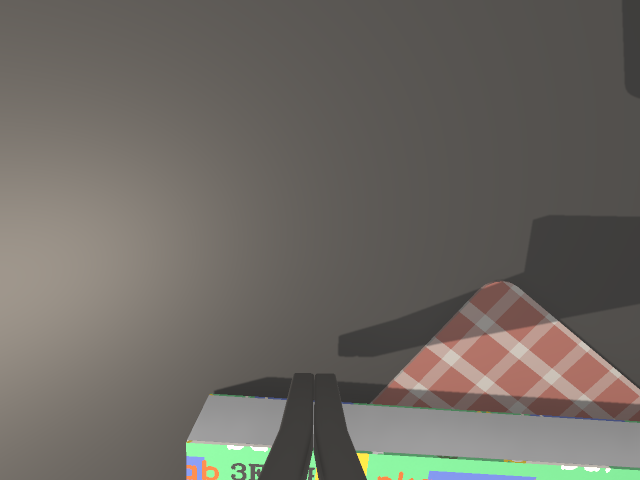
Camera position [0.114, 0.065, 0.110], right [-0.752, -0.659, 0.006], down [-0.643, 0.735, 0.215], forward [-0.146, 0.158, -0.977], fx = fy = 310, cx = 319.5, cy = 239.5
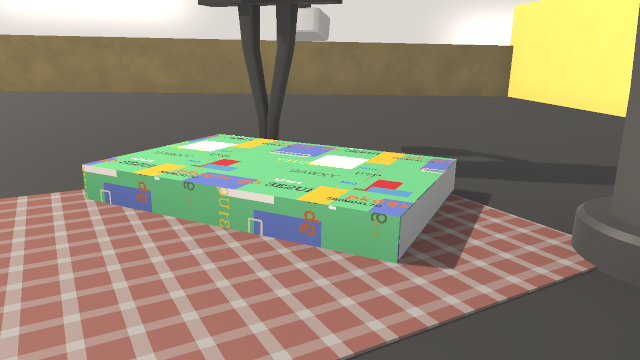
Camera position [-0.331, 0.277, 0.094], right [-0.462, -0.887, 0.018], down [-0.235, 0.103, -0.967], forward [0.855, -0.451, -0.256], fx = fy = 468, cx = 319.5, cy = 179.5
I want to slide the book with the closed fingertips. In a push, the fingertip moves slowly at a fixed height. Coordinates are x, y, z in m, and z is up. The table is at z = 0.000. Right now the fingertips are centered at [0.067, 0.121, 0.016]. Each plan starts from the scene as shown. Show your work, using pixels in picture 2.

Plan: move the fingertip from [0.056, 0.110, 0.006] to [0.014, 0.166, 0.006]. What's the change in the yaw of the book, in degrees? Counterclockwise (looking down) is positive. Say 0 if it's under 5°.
Center of mass: [279, 178]
Path: [284, 154] to [239, 170]
Looking along the push, its line passes 0.050 m right of the center of mass.
Pushing on the right turns it counterclockwise.
Answer: 17

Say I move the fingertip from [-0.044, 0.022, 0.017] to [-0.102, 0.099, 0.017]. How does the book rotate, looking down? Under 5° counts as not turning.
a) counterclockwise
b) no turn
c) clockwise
Center of mass: [279, 178]
Path: [433, 157] to [399, 184]
Looking along the push, its line passes 0.083 m left of the center of mass.
Pushing on the left turns it clockwise.
Answer: c

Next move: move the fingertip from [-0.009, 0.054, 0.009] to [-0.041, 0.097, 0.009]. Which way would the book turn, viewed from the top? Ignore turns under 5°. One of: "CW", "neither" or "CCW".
Center of mass: [279, 178]
Path: [375, 160] to [351, 173]
Looking along the push, its line passes 0.036 m left of the center of mass.
Pushing on the left turns it clockwise.
Answer: CW

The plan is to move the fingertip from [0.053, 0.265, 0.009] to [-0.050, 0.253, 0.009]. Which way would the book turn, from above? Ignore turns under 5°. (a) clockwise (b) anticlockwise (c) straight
Center of mass: [279, 178]
Path: [97, 167] to [130, 203]
Looking along the push, its line passes 0.099 m right of the center of mass.
Pushing on the right turns it counterclockwise.
Answer: b

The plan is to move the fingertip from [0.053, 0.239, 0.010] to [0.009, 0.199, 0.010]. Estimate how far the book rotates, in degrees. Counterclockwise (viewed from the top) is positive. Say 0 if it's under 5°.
Center of mass: [279, 178]
Path: [134, 163] to [198, 170]
The line of the push goes through the center of mass.
That leaves almost no lever to turn it.
Answer: 0

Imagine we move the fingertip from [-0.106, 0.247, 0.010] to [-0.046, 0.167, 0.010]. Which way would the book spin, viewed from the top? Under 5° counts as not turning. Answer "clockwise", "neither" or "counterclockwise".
Center of mass: [279, 178]
Path: [156, 231] to [266, 184]
Looking along the push, its line passes 0.002 m left of the center of mass.
That leaves almost no lever to turn it.
Answer: neither

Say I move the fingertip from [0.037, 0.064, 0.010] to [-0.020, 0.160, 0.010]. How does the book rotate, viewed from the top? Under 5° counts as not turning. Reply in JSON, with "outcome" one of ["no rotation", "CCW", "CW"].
Center of mass: [279, 178]
Path: [338, 151] to [262, 175]
Looking along the push, its line passes 0.020 m right of the center of mass.
Pushing on the right turns it counterclockwise.
Answer: {"outcome": "CCW"}

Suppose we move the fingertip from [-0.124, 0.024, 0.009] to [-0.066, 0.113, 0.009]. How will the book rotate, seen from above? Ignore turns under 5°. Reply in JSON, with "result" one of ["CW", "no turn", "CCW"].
Center of mass: [279, 178]
Path: [509, 190] to [350, 184]
The line of the push goes through the center of mass.
That leaves almost no lever to turn it.
Answer: {"result": "no turn"}
